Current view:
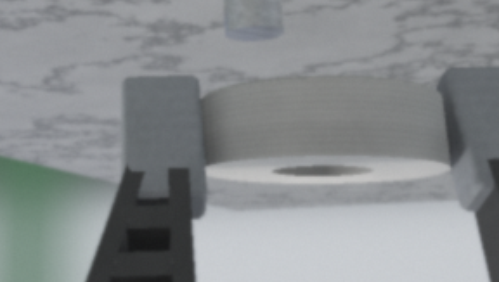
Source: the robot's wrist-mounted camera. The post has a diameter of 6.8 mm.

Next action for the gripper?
Shift the gripped part 6.5 mm left and 6.2 mm towards the camera. Then push it straight on.
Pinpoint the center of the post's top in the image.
(254, 33)
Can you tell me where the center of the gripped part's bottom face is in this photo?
(317, 100)
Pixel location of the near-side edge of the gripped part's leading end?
(319, 75)
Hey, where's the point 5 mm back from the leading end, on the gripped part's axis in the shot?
(320, 143)
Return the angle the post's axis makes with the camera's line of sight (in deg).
75 degrees
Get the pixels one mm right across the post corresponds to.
8.8
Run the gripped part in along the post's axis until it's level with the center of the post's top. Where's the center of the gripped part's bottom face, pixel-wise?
(311, 43)
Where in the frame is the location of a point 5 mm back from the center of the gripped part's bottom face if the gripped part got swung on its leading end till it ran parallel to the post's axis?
(321, 143)
